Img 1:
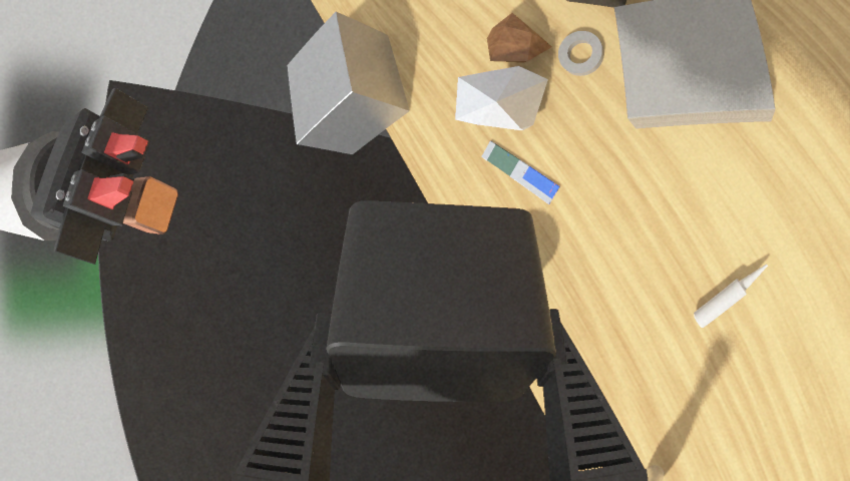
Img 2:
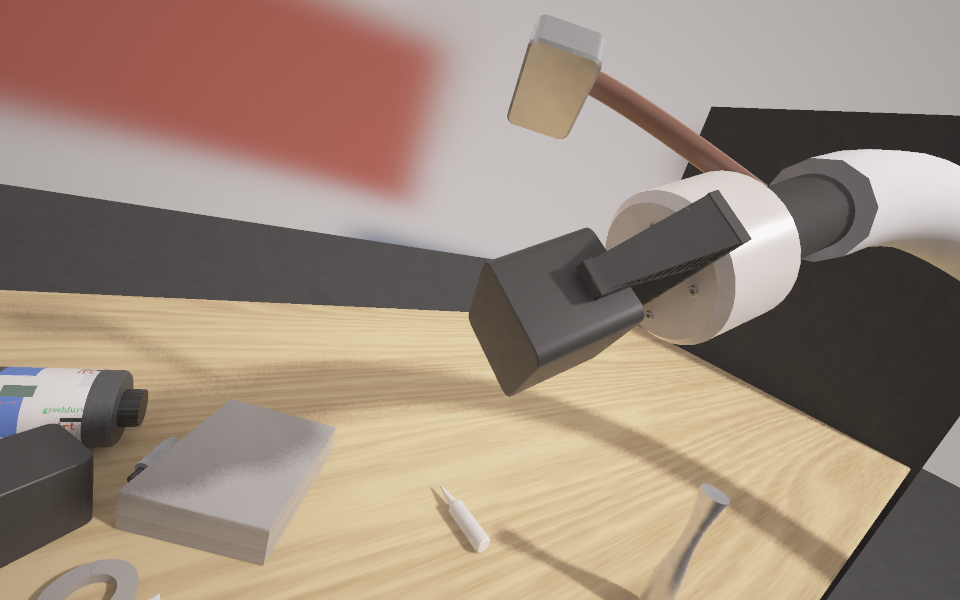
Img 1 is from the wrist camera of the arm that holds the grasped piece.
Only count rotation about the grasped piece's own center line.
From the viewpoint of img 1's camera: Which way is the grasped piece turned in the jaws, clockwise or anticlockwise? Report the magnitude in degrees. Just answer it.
clockwise, 5°
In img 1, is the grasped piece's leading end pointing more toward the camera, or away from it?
away
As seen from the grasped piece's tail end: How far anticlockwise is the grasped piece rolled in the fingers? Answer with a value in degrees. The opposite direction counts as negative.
-5
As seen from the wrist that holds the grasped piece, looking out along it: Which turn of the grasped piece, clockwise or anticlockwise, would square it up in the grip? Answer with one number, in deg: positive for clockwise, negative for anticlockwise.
-5
